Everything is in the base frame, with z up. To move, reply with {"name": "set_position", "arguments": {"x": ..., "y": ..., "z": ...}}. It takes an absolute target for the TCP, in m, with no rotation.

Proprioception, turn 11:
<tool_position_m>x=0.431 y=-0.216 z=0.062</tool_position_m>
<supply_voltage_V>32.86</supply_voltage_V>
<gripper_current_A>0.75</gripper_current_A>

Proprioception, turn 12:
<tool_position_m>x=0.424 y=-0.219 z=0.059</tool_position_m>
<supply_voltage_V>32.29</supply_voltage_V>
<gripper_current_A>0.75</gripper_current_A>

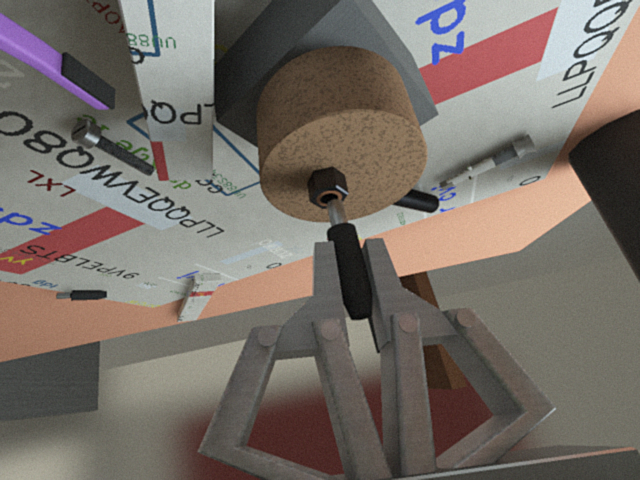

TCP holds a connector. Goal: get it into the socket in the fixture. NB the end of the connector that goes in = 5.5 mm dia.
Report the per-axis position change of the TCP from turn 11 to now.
x=-0.007 y=-0.003 z=-0.003
